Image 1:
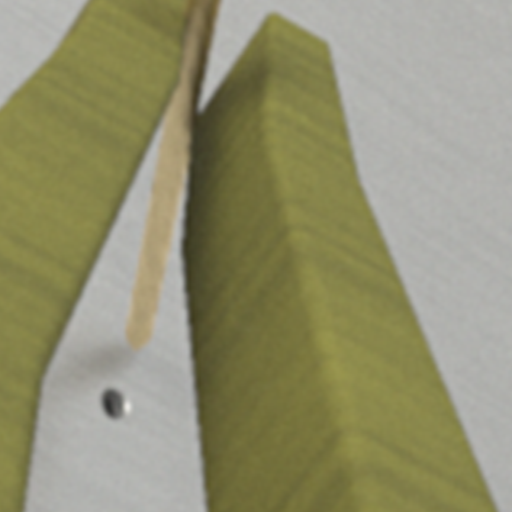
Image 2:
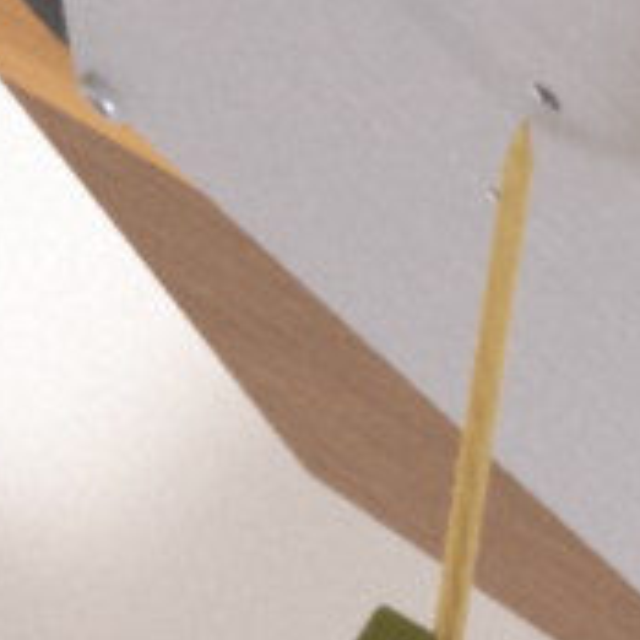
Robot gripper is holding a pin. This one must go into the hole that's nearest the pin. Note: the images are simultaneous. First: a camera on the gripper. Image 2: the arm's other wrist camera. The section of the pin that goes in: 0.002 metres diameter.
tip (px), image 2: (525, 118)

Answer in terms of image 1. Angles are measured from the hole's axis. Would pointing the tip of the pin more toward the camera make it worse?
No
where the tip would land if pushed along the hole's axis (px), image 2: (527, 115)
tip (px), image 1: (135, 349)

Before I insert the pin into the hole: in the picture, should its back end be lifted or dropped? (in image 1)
Dropped
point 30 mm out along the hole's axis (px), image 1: (394, 270)
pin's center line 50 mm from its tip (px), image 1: (202, 9)
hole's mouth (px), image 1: (114, 403)
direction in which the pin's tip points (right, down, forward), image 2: [0.15, -0.98, 0.13]
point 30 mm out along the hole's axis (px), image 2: (233, 440)
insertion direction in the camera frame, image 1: [-0.59, 0.34, 0.73]
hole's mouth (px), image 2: (545, 97)
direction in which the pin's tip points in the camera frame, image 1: [-0.04, 0.43, 0.90]
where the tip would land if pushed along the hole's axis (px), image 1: (133, 350)

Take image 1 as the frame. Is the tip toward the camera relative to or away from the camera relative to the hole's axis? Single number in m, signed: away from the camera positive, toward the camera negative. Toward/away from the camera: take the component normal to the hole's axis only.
0.0041

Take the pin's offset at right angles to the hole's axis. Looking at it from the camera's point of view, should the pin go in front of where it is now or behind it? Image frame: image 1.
front

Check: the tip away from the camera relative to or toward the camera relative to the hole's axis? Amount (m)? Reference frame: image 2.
away, 0.0050 m

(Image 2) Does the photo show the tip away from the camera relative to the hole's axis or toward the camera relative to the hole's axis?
away
